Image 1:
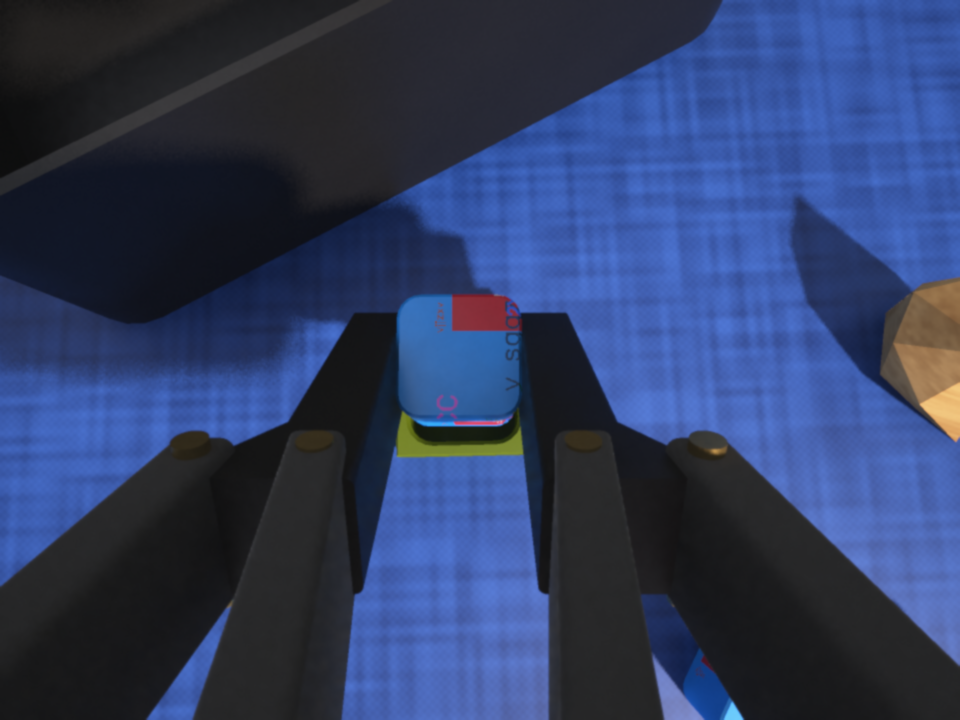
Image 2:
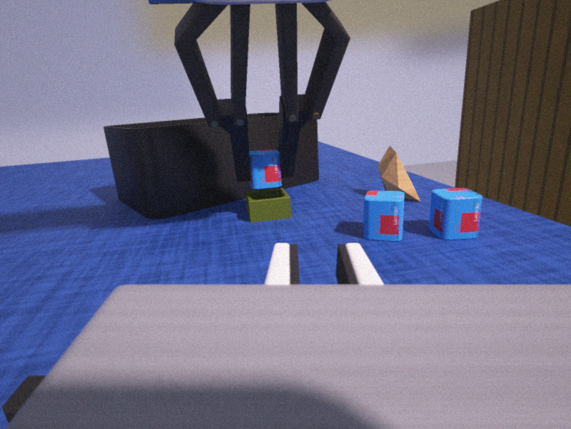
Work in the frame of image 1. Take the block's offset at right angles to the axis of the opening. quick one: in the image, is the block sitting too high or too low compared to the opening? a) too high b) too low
a
